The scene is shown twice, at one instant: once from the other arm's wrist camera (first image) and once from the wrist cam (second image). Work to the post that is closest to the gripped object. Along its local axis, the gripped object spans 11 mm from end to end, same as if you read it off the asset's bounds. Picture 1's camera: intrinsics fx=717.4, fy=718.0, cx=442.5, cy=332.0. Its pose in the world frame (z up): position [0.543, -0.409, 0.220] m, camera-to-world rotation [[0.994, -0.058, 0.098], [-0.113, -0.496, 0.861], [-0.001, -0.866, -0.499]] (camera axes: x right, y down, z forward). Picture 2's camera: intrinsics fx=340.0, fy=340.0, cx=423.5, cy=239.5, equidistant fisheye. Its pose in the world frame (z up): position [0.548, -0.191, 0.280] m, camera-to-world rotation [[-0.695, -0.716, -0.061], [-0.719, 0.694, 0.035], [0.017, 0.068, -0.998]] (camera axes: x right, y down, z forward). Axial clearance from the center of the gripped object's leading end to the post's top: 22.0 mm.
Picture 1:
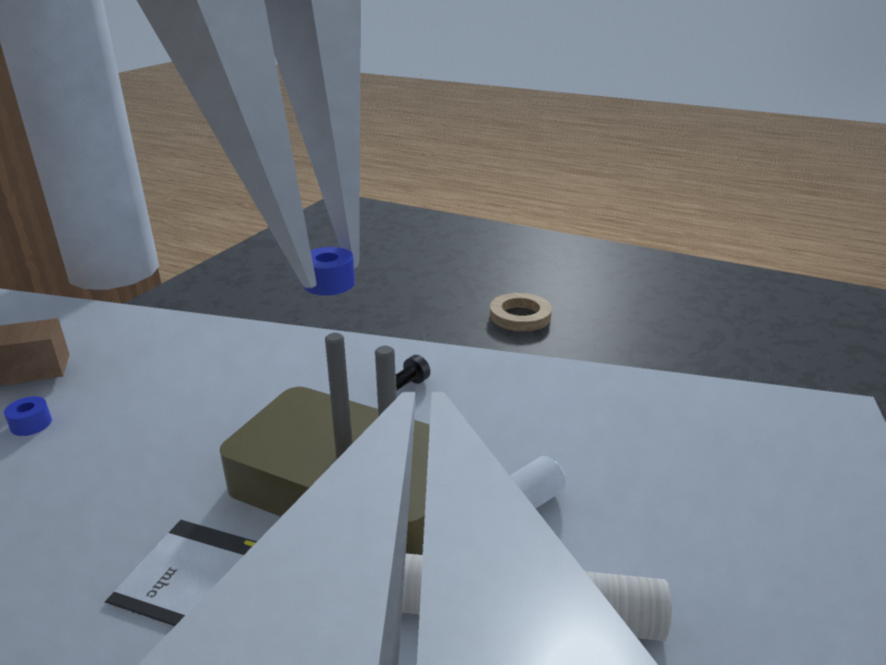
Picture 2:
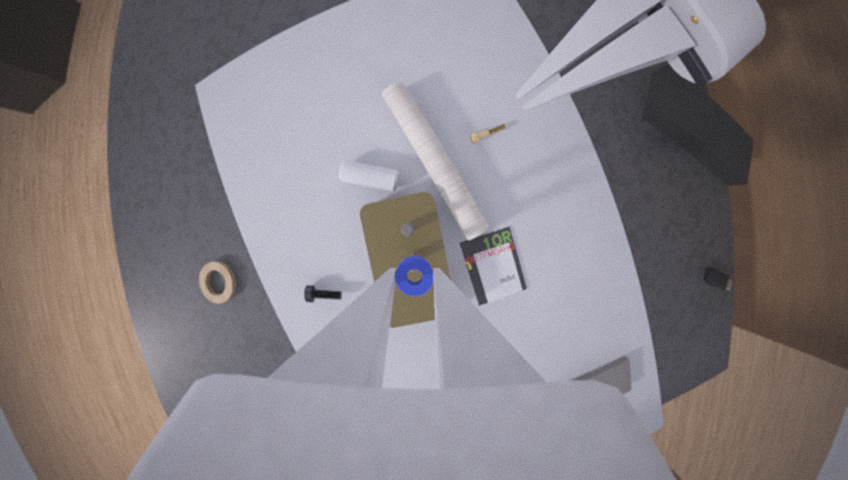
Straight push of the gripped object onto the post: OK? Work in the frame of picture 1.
Yes. It's lined up and straight, so push it straight on.
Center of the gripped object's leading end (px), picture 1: (329, 284)
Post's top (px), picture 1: (334, 336)
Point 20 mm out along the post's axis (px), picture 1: (330, 289)
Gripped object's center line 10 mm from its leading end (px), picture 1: (327, 259)
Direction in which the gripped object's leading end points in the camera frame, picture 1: [0.00, 0.87, 0.50]
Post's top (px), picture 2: (415, 267)
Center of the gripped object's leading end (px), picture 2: (414, 273)
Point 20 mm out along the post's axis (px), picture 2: (414, 272)
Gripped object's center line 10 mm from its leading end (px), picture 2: (414, 277)
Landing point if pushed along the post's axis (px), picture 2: (415, 267)
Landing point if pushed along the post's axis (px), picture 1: (333, 336)
